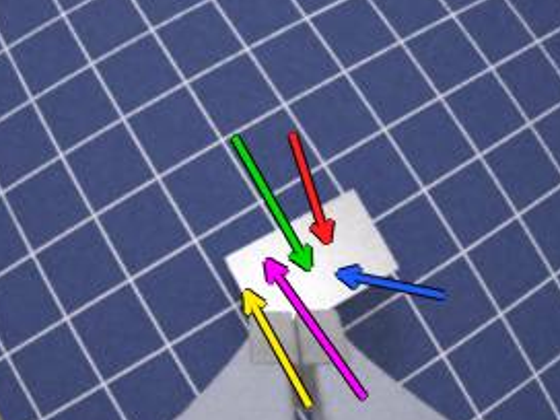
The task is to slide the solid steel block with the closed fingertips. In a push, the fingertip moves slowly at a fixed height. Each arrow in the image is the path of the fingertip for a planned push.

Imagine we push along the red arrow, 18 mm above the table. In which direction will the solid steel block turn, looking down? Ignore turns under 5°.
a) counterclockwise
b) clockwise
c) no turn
b
